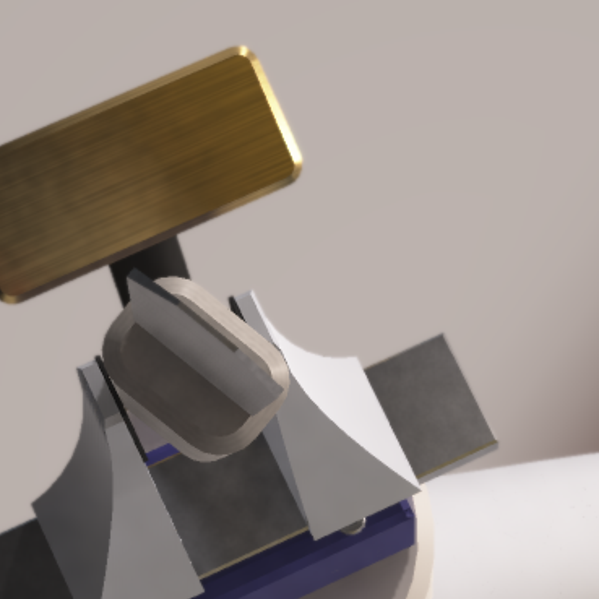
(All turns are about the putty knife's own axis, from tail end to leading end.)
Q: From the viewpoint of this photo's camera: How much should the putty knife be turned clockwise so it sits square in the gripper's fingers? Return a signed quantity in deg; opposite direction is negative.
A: 26.3

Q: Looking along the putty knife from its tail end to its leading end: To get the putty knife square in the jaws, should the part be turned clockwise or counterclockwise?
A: Counterclockwise
